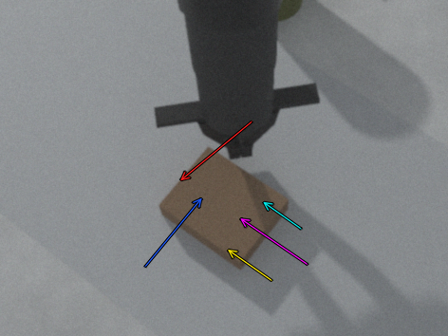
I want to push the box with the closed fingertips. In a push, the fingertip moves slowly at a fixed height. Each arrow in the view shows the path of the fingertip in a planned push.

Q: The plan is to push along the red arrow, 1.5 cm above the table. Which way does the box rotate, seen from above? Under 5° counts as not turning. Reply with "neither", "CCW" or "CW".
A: CCW
